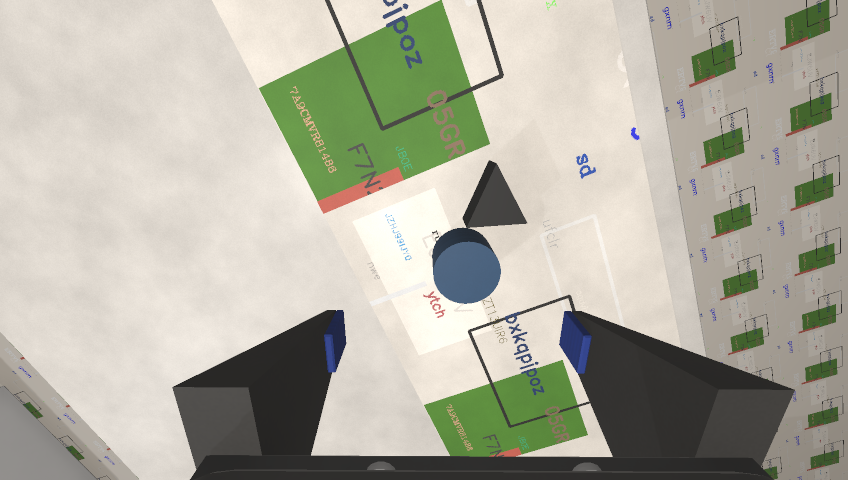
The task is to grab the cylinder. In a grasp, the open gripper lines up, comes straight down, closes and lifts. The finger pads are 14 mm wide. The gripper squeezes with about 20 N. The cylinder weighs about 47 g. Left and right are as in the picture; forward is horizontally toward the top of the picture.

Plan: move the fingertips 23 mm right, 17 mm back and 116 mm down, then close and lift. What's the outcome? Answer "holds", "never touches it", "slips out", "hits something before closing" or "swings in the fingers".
holds
